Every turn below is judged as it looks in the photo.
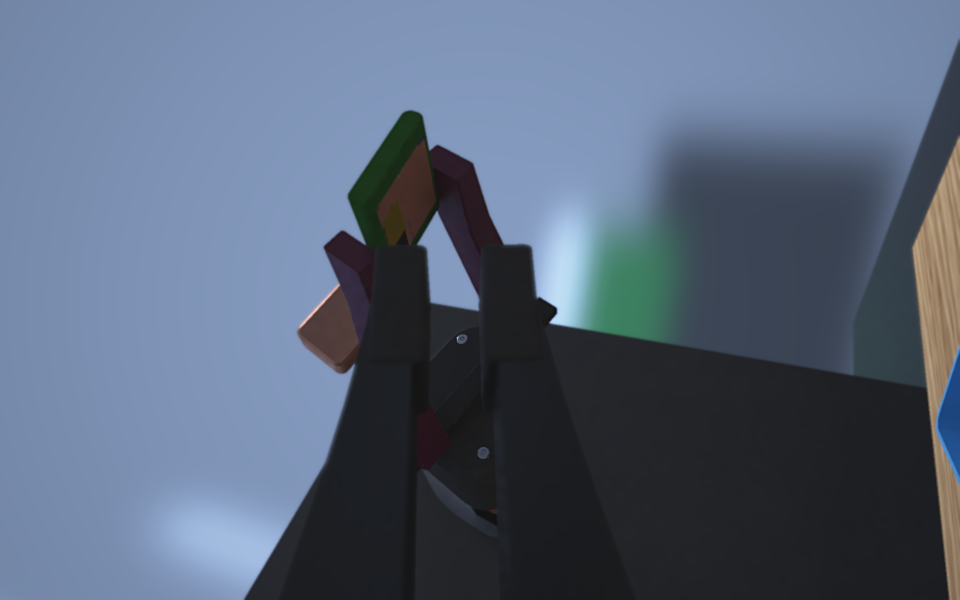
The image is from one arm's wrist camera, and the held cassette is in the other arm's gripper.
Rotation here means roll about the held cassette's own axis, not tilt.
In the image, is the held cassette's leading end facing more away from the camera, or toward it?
Toward
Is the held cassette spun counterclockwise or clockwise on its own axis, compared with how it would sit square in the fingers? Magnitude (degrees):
16° counterclockwise
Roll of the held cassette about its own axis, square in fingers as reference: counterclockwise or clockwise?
Counterclockwise
